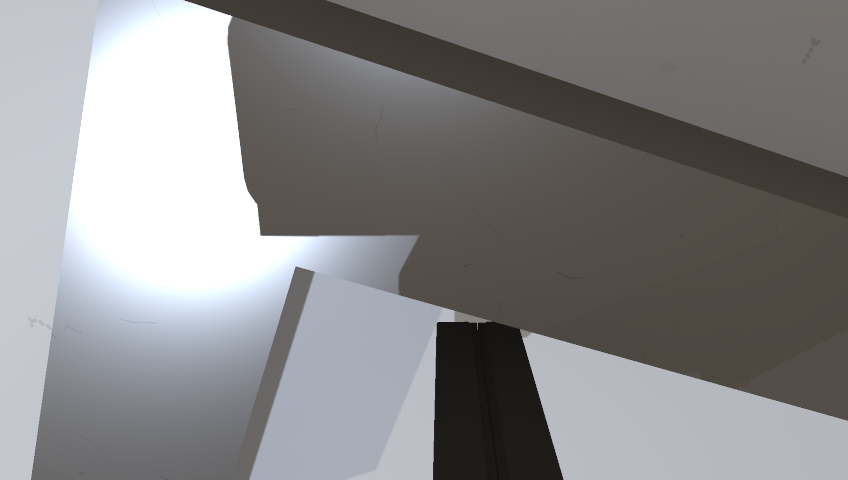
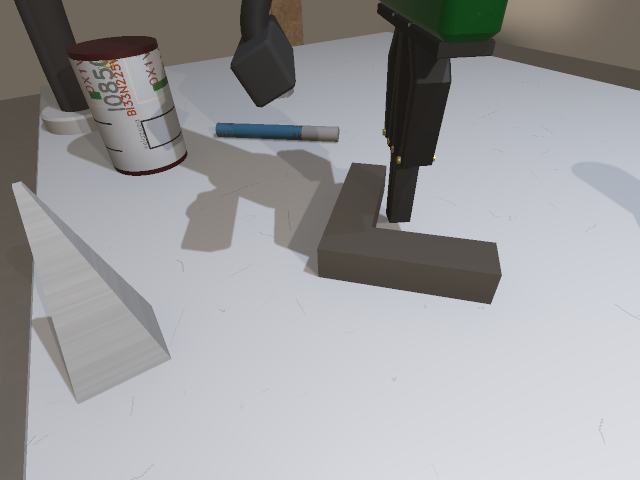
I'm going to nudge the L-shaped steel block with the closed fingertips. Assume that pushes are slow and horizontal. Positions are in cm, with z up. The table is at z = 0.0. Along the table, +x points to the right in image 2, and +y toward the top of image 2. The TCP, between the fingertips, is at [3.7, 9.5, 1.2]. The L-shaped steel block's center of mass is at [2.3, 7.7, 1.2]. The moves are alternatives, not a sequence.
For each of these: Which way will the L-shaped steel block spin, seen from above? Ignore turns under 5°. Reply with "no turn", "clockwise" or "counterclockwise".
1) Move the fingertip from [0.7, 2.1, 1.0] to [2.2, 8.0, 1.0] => no turn
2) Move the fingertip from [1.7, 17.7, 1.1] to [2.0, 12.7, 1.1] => no turn
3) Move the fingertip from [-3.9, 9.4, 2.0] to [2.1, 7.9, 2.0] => no turn
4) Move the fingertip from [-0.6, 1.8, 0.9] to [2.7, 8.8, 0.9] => no turn
